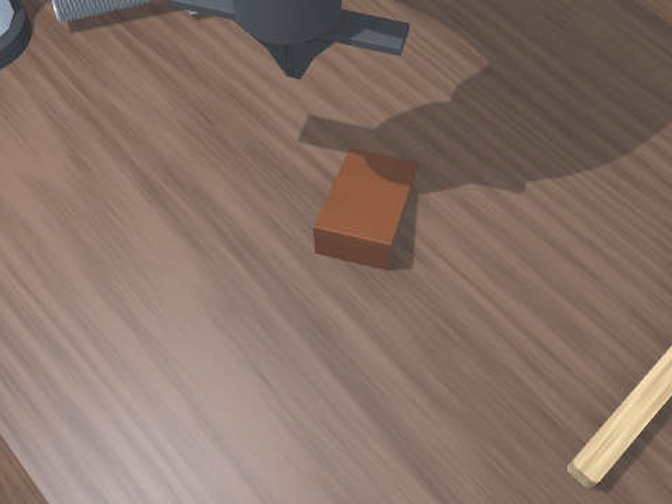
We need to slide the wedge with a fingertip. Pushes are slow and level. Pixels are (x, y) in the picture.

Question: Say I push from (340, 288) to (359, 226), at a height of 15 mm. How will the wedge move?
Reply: It slides along with almost no turn.
